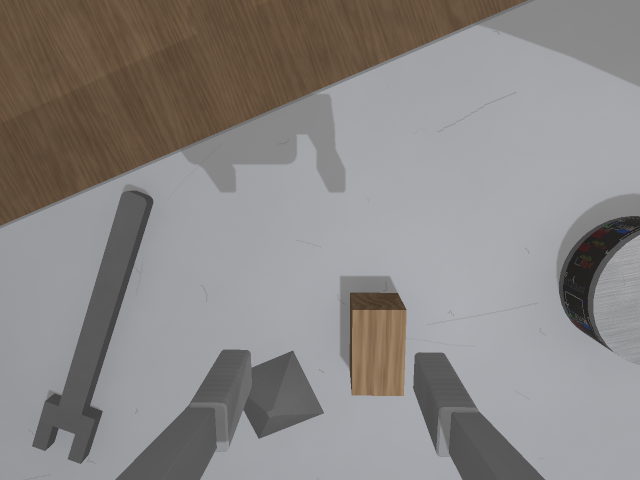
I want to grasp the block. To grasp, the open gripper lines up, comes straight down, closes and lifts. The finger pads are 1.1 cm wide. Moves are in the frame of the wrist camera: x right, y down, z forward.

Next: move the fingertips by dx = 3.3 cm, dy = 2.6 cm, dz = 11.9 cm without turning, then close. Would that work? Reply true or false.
true
